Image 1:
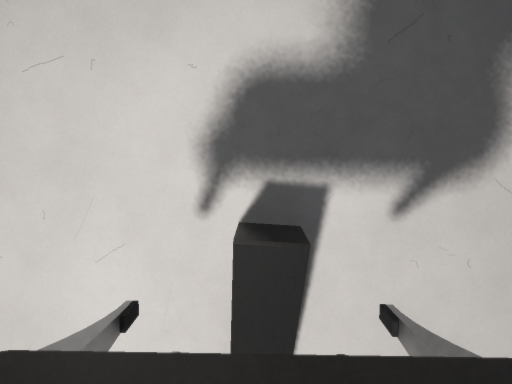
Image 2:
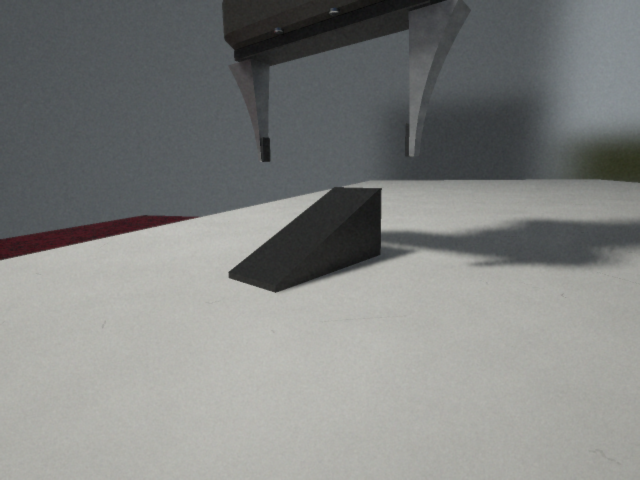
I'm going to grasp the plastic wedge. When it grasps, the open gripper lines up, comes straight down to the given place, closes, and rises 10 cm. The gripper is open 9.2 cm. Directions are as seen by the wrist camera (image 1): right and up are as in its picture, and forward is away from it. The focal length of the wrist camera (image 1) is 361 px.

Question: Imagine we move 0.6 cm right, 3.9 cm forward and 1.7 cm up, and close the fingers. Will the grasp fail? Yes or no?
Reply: No

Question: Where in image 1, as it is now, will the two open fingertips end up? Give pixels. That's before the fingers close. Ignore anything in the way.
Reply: (177, 247) and (364, 250)

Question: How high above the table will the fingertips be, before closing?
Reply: 1.4 cm

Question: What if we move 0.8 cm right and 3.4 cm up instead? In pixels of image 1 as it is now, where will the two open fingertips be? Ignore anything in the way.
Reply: (158, 220) and (398, 223)

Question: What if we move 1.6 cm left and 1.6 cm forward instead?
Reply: (114, 295) and (328, 298)

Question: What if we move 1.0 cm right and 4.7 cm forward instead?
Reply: (189, 278) and (367, 280)
